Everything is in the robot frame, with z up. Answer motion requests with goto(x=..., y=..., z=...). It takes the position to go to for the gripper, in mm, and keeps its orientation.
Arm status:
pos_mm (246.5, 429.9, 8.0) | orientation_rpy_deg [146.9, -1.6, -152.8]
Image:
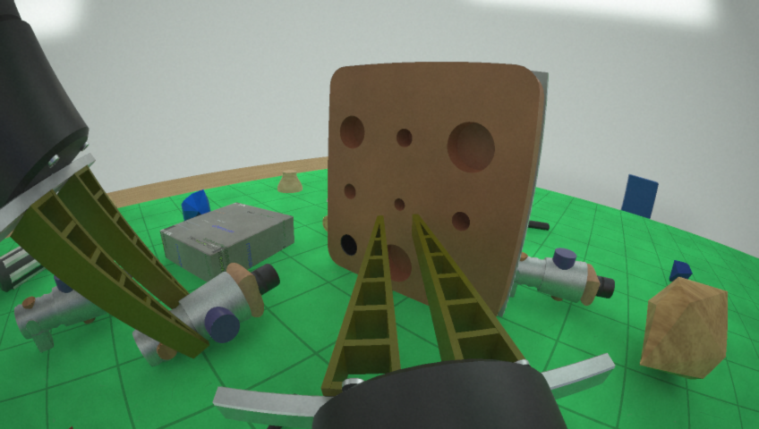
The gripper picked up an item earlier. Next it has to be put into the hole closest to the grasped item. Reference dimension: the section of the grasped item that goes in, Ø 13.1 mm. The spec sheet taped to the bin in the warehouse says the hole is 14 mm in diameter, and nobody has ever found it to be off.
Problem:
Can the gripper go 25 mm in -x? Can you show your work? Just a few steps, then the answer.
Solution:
Now at (246.5, 429.9, 8.0)
Move by (-25.0, 0.0, 0.0)
x: 246.5 - 25.0 = 221.5
y: 429.9 + 0.0 = 429.9
z: 8.0 + 0.0 = 8.0
Final answer: goto(x=221.5, y=429.9, z=8.0)
